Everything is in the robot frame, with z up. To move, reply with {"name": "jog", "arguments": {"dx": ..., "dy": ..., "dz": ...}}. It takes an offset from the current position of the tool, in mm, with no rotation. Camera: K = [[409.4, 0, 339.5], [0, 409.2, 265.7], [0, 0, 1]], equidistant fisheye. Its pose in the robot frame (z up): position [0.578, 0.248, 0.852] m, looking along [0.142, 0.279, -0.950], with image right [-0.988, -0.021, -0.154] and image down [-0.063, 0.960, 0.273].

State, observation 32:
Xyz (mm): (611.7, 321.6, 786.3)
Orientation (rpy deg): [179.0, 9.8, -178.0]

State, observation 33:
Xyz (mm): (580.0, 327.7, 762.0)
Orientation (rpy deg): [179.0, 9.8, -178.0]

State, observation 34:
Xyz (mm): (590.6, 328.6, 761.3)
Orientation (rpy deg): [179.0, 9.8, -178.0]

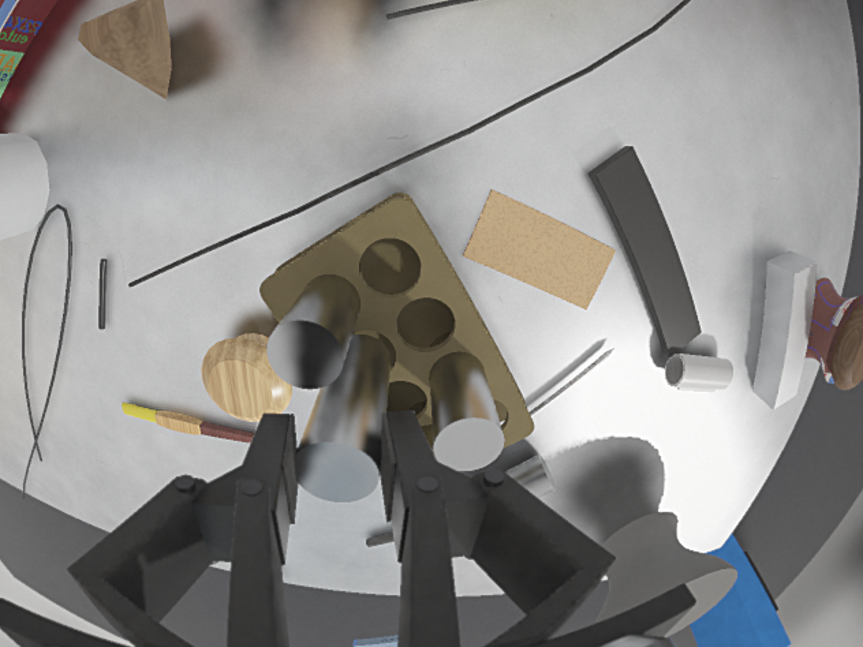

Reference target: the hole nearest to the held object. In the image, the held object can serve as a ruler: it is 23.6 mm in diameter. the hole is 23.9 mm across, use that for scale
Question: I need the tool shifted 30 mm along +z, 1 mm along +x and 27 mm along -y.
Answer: {"name": "jog", "arguments": {"dx": 1.0, "dy": -27.0, "dz": 30.0}}
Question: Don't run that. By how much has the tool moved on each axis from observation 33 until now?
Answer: (10.6, 0.9, -0.7)
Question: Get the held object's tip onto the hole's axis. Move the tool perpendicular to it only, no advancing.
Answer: {"name": "jog", "arguments": {"dx": -1.9, "dy": 0.9, "dz": 0.0}}
